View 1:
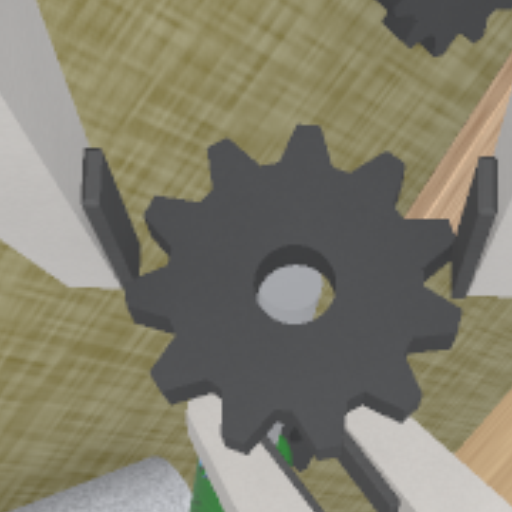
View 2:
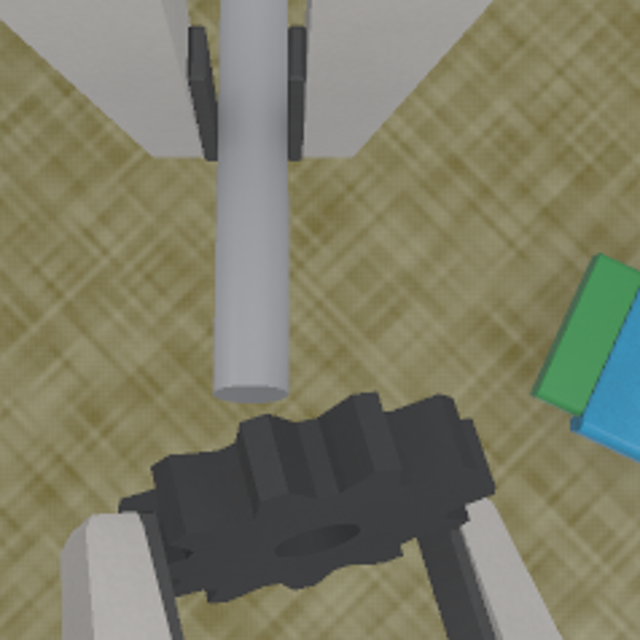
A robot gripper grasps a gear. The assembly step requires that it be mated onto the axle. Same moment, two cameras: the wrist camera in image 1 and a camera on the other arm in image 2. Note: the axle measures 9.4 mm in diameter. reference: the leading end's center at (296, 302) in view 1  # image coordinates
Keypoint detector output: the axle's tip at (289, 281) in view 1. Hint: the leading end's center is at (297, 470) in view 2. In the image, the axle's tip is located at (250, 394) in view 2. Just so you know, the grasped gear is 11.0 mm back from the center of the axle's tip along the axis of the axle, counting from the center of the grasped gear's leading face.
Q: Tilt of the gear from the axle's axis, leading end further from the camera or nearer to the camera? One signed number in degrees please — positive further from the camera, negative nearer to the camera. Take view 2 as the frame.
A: 8
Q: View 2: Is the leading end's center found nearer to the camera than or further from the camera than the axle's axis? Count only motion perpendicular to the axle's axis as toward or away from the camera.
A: Nearer
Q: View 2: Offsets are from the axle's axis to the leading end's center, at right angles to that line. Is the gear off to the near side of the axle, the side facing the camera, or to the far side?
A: near
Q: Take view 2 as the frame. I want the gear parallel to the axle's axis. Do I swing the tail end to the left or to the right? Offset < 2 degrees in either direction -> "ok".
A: Left
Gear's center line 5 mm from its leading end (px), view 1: (295, 292)
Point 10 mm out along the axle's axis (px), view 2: (250, 474)
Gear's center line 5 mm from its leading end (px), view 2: (308, 511)
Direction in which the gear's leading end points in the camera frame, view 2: [-0.25, -0.86, 0.43]
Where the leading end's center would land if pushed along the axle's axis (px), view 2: (297, 378)
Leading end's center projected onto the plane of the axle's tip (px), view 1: (285, 342)
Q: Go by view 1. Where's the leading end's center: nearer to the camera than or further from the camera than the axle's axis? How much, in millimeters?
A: 9.7 mm nearer
